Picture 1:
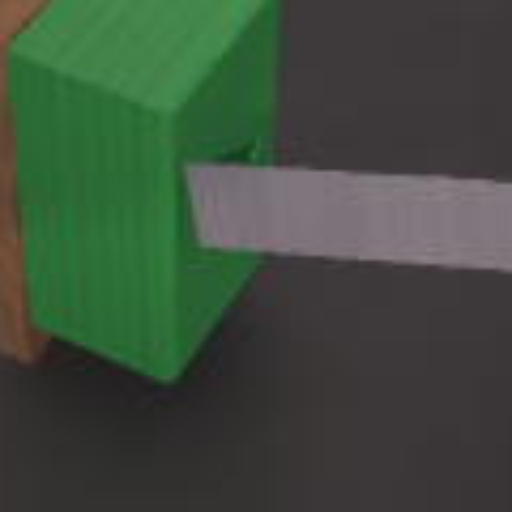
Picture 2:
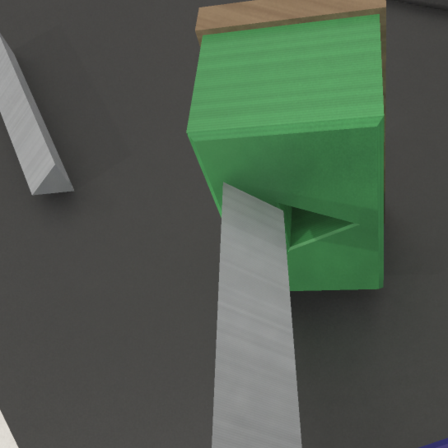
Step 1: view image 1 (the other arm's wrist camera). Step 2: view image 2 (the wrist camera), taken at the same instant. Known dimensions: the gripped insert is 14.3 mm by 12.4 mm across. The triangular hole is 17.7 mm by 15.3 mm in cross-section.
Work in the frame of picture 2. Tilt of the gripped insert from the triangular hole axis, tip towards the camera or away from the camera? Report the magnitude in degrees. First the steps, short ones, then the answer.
If it were straight, the gripped insert would be seen about 55° from end-on
It's seen about 38° from end-on
Its tail end leans 55 - 38 = 17° towards the camera, so its tip points away from the camera
Final answer: 17° away
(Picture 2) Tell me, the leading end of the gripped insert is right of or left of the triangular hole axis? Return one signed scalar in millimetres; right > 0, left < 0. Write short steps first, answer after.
Tip at (243, 210), triangular hole at (307, 226)
Gap along the axis ≈ 1.9 mm
Pushed straight in, it lands at (244, 203)
Its miss has a component of 64.7 px left
Scale that way ≈ 4.68 px/mm
Offset = 64.7 / 4.68 = 13.8 mm
Final answer: -13.8
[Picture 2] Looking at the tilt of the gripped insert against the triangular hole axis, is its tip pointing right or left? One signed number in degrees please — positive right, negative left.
-5
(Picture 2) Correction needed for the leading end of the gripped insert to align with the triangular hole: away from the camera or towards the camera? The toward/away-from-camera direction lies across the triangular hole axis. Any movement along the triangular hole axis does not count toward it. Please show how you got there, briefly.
Picture 2: tip at (243, 210), triangular hole at (307, 226)
Picture 1: tip at (203, 191), triangular hole at (230, 181)
Let g be the gap along the axis, d the offset away from picture 2's camera, and s the offset to the right in picture 2
s ≈ -13.8 mm
In picture 2 it looks -3.1 mm out along the axis: 0.83 g + 0.56 d + 0.04 s = -3.1
In picture 1 it looks 2.8 mm across the axis (down is positive): 0.78 d - 0.62 s = 2.8
Solving: g = 1.9 mm, d = -7.4 mm
Final answer: away
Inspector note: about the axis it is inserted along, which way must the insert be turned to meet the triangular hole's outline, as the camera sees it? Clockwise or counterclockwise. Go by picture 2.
counterclockwise
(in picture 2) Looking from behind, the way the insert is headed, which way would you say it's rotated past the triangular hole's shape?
Clockwise.
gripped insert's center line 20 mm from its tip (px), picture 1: (327, 199)
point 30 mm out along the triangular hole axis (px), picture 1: (402, 250)
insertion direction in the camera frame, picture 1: [-0.91, -0.33, 0.25]
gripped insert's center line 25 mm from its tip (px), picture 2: (243, 297)
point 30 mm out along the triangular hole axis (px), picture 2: (303, 355)
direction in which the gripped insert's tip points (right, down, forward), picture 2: [0.00, -0.70, 0.72]
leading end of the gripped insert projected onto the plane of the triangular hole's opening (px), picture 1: (192, 186)
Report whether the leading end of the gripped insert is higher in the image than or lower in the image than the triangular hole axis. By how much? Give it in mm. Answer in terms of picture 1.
2.8 mm lower
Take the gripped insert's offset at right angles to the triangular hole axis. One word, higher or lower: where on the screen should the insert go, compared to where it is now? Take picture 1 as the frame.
higher
